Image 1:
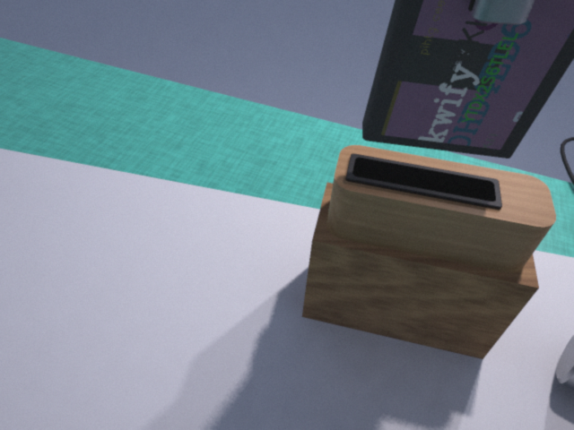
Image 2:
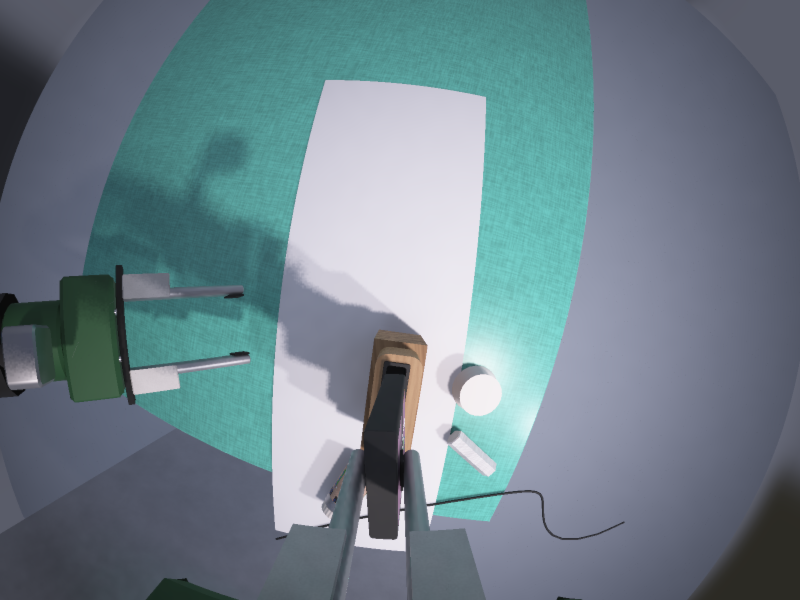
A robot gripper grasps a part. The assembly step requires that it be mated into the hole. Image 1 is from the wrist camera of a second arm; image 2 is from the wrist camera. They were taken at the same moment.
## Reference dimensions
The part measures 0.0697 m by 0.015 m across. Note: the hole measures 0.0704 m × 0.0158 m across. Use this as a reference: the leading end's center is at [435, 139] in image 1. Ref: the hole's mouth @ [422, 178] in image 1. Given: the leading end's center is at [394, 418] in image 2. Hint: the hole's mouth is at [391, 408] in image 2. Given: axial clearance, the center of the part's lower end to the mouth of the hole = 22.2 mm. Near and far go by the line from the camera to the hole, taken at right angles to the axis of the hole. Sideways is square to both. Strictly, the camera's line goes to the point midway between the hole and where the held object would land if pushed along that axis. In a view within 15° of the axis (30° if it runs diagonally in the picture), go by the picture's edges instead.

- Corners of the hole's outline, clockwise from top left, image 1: [355, 156], [493, 181], [496, 202], [351, 175]
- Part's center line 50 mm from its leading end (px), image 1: [477, 43]
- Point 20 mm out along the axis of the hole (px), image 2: [390, 417]
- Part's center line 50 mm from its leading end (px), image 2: [388, 452]
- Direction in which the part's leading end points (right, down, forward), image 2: [0.06, -0.05, 1.00]
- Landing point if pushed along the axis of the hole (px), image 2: [395, 408]
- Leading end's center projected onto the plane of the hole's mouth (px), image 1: [422, 174]

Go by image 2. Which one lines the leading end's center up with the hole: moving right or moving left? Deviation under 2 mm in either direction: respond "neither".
Left

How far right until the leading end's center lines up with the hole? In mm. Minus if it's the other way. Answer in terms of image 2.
-3.2

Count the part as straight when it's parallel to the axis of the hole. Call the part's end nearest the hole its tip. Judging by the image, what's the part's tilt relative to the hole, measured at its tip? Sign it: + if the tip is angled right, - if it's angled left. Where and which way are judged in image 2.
4°

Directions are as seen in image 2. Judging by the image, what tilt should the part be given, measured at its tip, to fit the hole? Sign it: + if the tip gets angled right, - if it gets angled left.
-4°

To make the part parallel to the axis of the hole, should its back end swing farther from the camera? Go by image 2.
No

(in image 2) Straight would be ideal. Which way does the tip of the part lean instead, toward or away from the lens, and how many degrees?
Toward the lens, 3°

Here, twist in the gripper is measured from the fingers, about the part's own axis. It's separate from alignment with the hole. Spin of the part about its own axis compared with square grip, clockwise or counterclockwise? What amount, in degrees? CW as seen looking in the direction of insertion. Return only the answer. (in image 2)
0°

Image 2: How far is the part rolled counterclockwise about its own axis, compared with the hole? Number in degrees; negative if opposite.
8

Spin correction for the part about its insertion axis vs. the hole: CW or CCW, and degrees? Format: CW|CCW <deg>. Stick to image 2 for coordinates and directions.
CW 8

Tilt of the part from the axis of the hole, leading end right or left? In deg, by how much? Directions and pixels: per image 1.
Left, 4°

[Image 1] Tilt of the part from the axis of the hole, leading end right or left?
Left

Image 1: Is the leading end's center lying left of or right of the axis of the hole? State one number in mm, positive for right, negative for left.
-0.7
